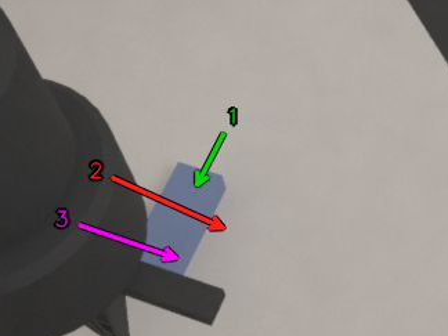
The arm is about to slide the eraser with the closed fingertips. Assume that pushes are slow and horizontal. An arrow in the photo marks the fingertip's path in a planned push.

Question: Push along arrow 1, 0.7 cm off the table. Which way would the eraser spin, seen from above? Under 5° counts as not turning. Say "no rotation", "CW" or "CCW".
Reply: no rotation
